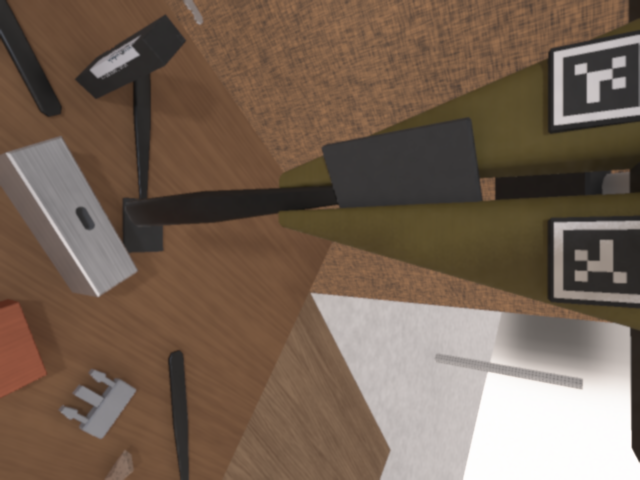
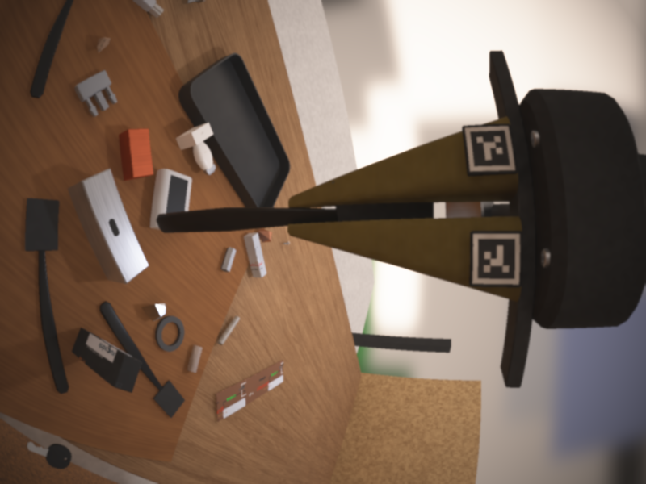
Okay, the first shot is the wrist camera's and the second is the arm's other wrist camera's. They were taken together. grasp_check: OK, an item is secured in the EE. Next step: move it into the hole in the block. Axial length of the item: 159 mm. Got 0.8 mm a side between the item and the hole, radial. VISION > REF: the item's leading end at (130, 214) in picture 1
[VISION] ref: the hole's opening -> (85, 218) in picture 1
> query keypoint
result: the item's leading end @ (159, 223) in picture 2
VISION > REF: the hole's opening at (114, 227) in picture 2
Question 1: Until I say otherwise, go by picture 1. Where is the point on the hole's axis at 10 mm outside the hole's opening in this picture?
(93, 217)

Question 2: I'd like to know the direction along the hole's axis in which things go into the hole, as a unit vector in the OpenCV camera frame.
[-0.81, 0.00, 0.59]

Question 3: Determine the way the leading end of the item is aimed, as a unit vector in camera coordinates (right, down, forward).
[-0.80, 0.01, 0.59]

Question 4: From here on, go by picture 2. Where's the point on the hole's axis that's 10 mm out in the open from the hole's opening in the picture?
(119, 227)

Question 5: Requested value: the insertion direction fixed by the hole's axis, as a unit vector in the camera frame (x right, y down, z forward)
[-0.93, -0.01, 0.37]

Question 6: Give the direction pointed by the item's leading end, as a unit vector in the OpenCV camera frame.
[-0.93, -0.01, 0.37]

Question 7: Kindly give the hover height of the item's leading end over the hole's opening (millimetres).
59.4 mm

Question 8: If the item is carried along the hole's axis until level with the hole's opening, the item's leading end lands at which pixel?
(118, 227)

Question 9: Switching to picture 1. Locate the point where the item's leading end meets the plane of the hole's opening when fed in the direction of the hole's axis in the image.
(77, 218)

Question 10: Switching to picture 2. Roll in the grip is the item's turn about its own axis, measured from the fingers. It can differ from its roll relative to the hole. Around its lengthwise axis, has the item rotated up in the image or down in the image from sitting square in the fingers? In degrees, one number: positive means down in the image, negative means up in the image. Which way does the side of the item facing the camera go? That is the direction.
31.4

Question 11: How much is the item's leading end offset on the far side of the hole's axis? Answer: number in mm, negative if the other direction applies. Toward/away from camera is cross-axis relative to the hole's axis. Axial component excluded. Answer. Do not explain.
4.2

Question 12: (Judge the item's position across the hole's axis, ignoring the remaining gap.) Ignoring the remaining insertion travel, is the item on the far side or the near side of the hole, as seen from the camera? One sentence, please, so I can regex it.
It is on the far side.

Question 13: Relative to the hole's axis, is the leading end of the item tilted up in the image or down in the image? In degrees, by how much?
Up, 0.2°

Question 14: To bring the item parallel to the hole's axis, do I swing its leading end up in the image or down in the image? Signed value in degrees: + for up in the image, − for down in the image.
-0.2
